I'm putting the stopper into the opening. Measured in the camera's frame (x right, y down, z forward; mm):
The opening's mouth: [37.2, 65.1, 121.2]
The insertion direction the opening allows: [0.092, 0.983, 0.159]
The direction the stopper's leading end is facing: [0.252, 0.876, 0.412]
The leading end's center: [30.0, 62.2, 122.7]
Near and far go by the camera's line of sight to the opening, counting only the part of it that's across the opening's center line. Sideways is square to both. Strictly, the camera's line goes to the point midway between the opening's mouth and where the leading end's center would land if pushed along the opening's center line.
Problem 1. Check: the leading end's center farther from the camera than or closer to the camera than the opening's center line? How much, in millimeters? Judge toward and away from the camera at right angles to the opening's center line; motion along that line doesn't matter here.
farther, 0.3 mm
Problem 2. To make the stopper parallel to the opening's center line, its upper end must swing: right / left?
right
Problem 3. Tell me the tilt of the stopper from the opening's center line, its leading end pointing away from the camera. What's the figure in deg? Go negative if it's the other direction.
+17
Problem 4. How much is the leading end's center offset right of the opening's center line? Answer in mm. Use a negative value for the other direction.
-7.2
